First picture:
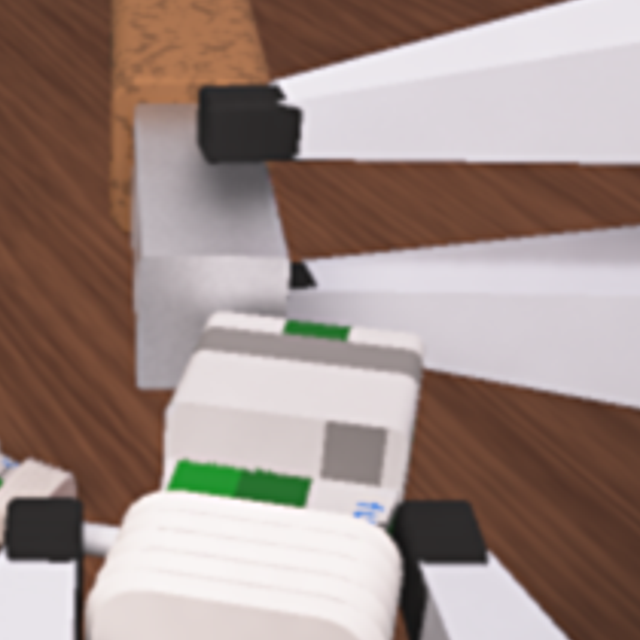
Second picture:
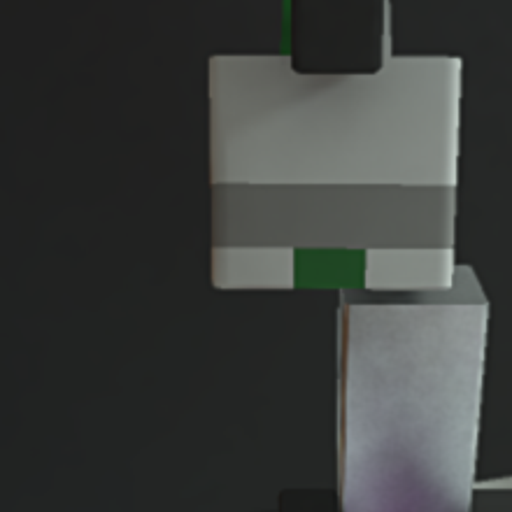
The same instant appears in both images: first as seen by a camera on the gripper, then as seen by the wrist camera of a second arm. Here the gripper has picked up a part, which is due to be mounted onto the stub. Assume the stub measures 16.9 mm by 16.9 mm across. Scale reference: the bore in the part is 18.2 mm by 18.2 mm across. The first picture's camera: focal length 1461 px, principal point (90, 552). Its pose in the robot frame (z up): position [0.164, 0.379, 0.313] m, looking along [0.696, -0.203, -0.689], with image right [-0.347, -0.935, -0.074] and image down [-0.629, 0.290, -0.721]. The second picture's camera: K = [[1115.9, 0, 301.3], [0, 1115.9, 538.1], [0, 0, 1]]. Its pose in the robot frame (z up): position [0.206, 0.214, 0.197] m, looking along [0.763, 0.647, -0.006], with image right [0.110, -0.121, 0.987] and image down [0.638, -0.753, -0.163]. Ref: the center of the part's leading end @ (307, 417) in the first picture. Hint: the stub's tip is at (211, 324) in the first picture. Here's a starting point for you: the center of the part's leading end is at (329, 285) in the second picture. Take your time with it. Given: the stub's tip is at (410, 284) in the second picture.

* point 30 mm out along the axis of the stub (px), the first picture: (227, 462)
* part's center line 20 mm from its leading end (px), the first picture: (280, 507)
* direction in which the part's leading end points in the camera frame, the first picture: [0.26, -0.55, 0.79]
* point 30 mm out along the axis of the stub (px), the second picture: (423, 14)
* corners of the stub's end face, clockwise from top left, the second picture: (339, 265), (470, 265), (489, 304), (344, 304)
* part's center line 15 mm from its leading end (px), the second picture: (331, 143)
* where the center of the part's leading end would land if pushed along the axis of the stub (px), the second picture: (328, 312)
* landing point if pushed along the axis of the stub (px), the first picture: (304, 403)
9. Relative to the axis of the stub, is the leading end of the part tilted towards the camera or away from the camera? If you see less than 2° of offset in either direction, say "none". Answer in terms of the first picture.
away
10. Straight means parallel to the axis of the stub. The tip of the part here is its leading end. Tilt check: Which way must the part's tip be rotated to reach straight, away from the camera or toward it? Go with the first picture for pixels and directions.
The tip must be rotated 4° toward the camera.
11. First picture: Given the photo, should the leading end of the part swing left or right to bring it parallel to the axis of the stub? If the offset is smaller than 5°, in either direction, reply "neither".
left
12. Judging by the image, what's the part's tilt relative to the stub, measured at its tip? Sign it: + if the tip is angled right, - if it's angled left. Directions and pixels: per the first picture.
14°
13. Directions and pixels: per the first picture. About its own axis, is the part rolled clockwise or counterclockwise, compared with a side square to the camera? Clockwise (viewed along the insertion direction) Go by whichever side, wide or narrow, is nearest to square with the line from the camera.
counterclockwise
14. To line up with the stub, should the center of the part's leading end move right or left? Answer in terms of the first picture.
left
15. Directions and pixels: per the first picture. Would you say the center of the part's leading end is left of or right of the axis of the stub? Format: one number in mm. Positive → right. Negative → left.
9
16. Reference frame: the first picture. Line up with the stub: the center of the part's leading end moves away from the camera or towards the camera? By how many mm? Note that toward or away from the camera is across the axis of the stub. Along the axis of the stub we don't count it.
12 mm towards
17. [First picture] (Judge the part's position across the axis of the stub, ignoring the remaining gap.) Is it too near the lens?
No
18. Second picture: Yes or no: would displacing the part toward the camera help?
No
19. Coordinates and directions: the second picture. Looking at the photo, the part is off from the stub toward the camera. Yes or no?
Yes
